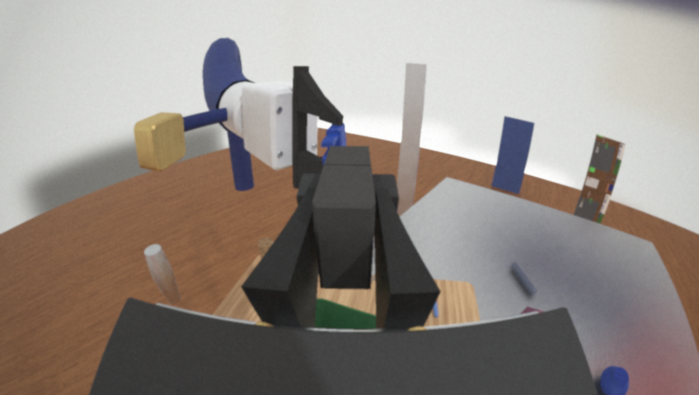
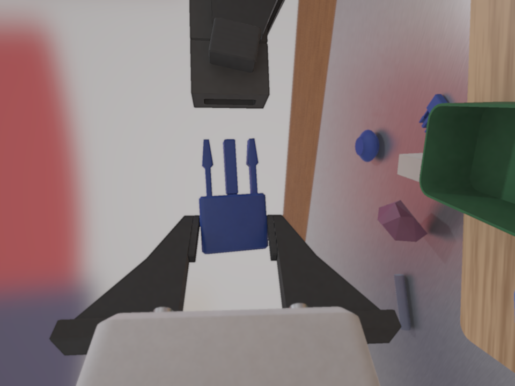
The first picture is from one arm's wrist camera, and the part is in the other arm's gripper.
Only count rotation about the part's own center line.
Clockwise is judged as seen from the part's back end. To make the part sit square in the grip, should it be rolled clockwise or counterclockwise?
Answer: Counterclockwise
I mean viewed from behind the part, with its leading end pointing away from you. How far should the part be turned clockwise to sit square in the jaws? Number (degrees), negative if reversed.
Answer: -7
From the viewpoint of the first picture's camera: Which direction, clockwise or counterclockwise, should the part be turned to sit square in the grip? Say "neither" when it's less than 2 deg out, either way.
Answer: Clockwise
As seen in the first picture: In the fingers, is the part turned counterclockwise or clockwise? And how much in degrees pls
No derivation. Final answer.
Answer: Counterclockwise, 7 deg
